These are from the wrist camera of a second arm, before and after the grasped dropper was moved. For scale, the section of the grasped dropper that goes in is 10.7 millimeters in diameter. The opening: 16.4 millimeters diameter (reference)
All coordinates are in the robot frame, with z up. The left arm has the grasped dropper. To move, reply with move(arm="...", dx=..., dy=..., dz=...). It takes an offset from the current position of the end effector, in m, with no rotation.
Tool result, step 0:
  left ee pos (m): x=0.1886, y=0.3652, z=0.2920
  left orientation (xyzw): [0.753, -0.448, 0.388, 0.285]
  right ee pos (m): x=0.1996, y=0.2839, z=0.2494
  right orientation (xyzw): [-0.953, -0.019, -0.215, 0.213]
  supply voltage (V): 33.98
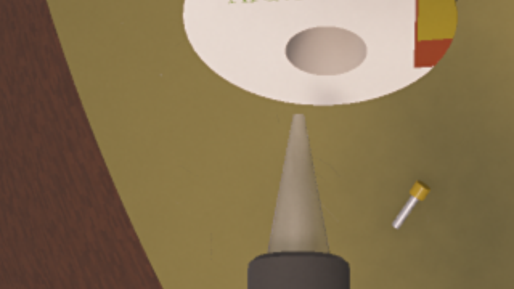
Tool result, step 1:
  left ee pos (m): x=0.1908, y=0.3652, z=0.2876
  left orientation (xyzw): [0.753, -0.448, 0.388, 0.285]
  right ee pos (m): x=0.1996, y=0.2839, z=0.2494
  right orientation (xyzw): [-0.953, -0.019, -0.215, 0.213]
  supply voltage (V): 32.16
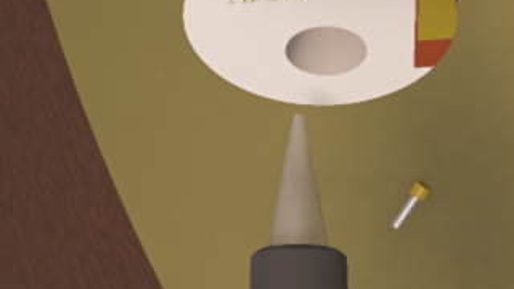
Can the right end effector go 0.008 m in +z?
move(arm="right", dx=0.0000, dy=0.0000, dz=0.0080)

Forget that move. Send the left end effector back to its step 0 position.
move(arm="left", dx=-0.0022, dy=0.0000, dz=0.0044)
